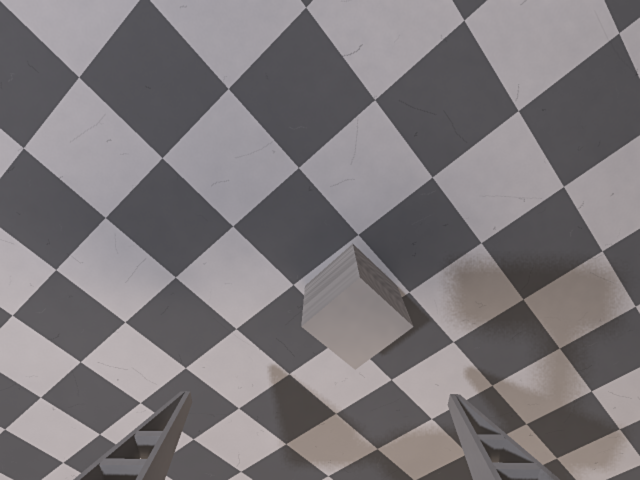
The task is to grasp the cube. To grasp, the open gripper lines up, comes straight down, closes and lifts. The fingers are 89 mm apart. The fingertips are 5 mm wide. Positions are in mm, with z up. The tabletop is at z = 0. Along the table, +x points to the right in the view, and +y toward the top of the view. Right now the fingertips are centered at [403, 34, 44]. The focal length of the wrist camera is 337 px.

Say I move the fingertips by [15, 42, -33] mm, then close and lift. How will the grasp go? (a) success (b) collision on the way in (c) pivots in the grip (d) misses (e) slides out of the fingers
e

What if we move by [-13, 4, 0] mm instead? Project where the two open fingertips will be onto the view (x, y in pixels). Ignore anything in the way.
[151, 387] and [412, 390]

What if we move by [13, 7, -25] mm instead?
[243, 333] and [463, 336]

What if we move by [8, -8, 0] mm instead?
[216, 414] and [467, 417]

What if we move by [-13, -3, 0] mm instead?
[155, 403] and [409, 406]

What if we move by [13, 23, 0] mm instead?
[222, 343] and [501, 346]
